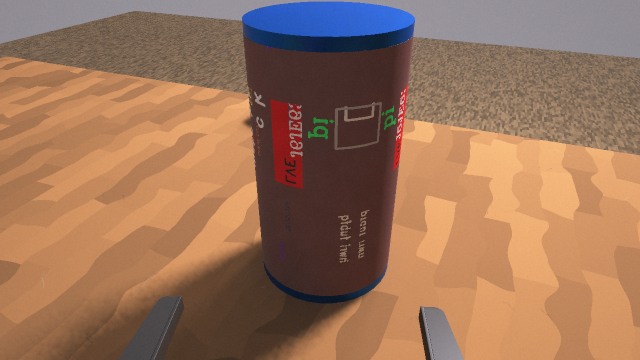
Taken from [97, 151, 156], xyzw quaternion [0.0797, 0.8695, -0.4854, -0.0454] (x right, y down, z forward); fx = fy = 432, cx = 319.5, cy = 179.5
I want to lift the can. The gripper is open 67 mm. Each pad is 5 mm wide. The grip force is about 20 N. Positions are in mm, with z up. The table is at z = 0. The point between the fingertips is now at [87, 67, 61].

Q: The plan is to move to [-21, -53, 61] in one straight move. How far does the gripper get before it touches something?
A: About 67 mm

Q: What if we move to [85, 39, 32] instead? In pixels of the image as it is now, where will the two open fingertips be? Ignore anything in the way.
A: [206, 300] and [385, 308]

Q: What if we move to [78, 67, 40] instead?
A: [222, 345] and [437, 355]

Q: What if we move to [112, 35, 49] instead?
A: [122, 267] and [312, 275]

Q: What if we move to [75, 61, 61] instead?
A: [226, 281] and [451, 290]
